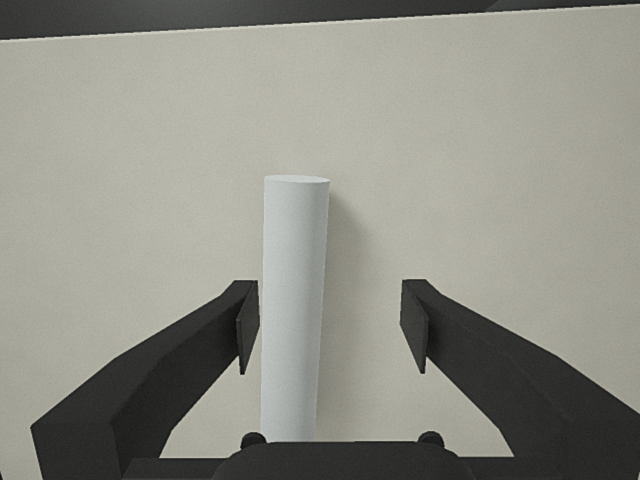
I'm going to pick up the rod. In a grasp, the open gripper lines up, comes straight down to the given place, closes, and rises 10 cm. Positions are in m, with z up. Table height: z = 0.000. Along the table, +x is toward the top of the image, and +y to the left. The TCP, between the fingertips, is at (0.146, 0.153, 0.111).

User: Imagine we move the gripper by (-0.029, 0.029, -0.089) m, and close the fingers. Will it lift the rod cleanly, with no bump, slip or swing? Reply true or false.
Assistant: true
